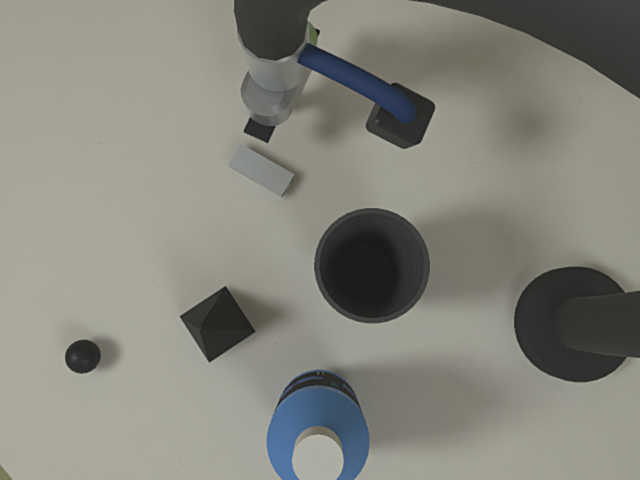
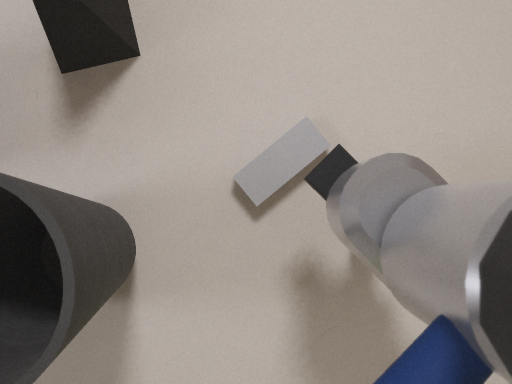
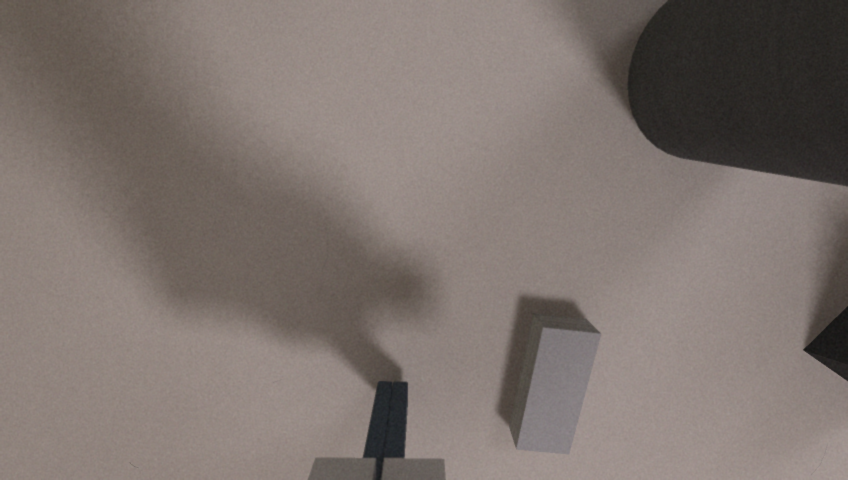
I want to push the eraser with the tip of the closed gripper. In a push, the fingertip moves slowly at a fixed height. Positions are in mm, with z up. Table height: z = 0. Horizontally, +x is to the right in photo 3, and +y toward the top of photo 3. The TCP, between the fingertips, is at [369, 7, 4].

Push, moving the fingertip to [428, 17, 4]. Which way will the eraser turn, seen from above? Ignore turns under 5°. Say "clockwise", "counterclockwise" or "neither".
clockwise
